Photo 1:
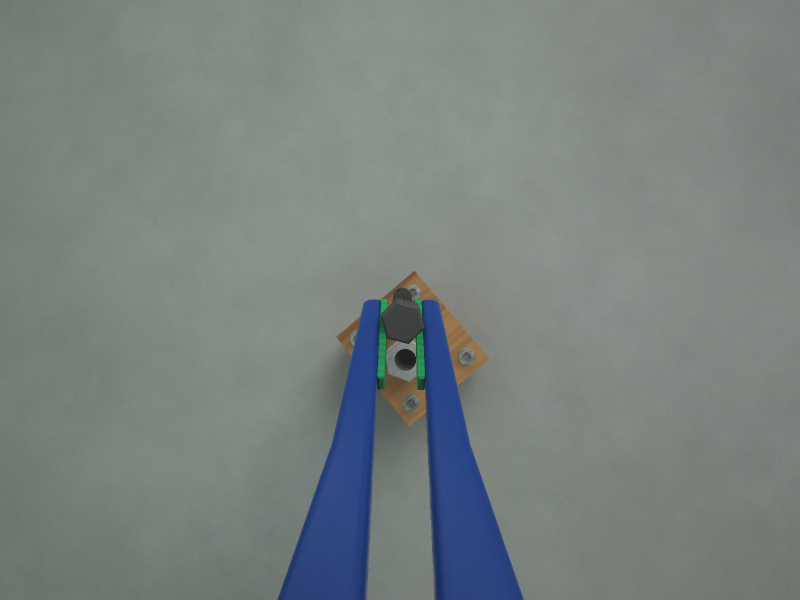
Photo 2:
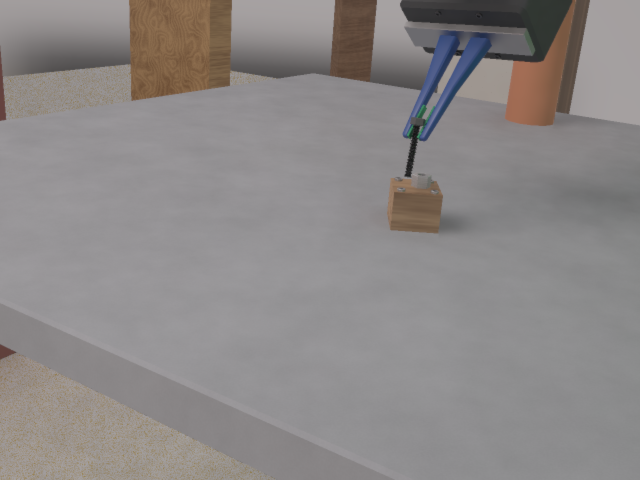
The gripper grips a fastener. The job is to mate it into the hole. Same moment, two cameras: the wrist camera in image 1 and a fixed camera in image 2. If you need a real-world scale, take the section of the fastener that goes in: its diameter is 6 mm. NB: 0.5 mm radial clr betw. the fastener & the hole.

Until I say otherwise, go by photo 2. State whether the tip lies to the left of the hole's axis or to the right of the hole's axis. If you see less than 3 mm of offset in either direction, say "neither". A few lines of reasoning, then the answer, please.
Tip at (407, 177), hole at (422, 174)
Gap along the axis ≈ 1.6 mm
Pushed straight in, it lands at (407, 179)
Its miss has a component of 14.1 px to the left
Scale that way ≈ 1.38 px/mm
Offset = 14.1 / 1.38 = 10.2 mm
Final answer: left
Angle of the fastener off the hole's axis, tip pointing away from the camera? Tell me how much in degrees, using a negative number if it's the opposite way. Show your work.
If it were straight, the fastener would be seen about 75° from end-on
It's seen about 87° from end-on
Its tail end leans 87 - 75 = 12° further from the camera, so its tip points nearer to the camera
Final answer: -12
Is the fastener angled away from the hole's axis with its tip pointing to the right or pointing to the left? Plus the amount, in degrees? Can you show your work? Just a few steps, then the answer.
Tip at (407, 177)
30 mm back along its center line: (415, 135)
If it were straight, that would be at (412, 136)
The difference has a component of 3.1 px to the right
At about 1.42 px/mm, that's 3.1 / 1.42 = 2.2 mm
Its tail end leans asin(2.2 / 30) = 4° that way, so its tip points to the left
Final answer: 4° left
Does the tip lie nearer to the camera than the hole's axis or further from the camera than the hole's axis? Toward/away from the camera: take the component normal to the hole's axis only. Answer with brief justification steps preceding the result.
Tip at (407, 177), hole at (422, 174)
Gap along the axis ≈ 1.6 mm
Pushed straight in, it lands at (407, 179)
Its miss has a component of 6.2 px nearer to the camera
Scale that way ≈ 0.36 px/mm
Offset = 6.2 / 0.36 = 17.2 mm
Final answer: nearer
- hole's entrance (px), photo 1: (405, 359)
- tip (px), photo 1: (402, 296)
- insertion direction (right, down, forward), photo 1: [0.07, 0.07, 1.00]
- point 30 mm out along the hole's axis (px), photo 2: (426, 134)
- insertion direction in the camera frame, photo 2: [-0.07, 0.93, 0.35]
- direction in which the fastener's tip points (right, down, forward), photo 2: [-0.17, 0.97, 0.16]
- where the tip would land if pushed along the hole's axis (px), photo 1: (402, 296)
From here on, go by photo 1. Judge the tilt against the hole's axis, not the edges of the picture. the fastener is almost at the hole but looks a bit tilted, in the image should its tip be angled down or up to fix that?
its tip should be angled down.
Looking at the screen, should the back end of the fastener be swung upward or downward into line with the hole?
upward
